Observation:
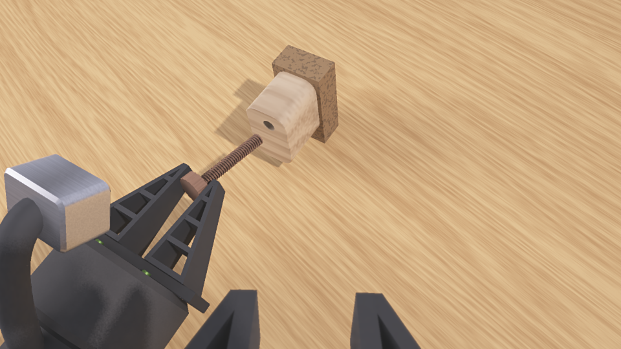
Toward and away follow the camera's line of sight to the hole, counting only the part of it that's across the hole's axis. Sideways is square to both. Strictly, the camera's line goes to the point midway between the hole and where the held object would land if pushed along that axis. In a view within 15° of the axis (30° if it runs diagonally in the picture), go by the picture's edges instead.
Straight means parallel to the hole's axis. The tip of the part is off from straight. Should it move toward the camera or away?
toward
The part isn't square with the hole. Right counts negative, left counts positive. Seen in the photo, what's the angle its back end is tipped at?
10.5°
